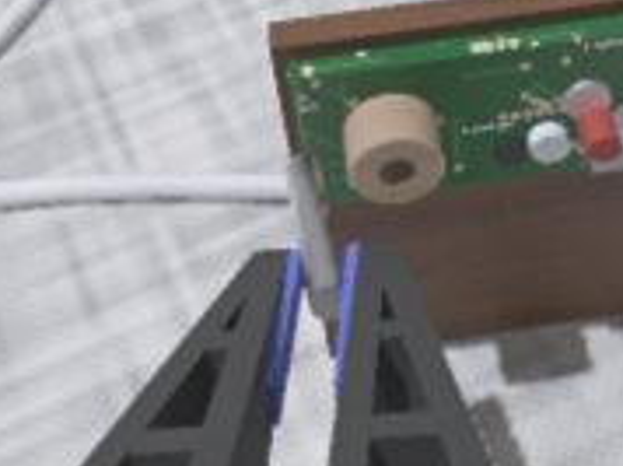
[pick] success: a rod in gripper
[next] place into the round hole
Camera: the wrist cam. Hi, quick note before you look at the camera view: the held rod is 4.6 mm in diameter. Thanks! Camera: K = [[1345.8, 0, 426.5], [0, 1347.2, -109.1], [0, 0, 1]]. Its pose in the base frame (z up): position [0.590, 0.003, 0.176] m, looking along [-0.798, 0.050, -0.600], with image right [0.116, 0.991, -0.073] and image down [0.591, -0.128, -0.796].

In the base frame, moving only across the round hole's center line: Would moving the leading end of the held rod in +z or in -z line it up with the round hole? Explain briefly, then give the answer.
Move right ≈ 12.6 mm, along [-0.01, 1.00, -0.04]
Move away from the camera ≈ 5.0 mm, along [0.00, -0.04, -1.00]
z: 12.6 × -0.04 + 5.0 × -1.0 = -5.5 mm
So: -z

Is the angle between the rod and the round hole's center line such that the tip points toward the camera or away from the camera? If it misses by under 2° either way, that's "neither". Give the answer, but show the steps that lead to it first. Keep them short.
Tip at (302, 169)
20 mm back along its center line: (319, 255)
If it were straight, that would be at (311, 293)
The difference has a component of 30.3 px toward the camera
At about 5.29 px/mm, that's 30.3 / 5.29 = 5.7 mm
Its rear end leans asin(5.7 / 20) = 17° that way, so its tip points away from the camera
So: away

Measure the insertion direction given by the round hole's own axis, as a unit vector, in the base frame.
[-1.00, -0.01, 0.00]

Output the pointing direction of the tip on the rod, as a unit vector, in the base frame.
[-0.95, -0.10, -0.28]

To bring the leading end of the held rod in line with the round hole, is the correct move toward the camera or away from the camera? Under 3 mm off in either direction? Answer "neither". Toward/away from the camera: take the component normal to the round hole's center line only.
away

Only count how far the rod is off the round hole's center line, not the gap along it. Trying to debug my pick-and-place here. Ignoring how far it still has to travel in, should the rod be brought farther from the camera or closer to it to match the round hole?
Farther

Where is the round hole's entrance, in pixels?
(397, 172)

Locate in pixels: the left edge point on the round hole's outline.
(377, 175)

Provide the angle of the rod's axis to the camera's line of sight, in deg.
31°

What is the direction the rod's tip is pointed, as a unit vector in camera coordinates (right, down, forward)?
[-0.19, -0.33, 0.93]

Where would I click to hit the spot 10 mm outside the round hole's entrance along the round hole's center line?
(405, 230)

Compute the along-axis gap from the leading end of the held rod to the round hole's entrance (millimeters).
1.8 mm

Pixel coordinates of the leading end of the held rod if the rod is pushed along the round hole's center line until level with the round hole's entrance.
(301, 158)
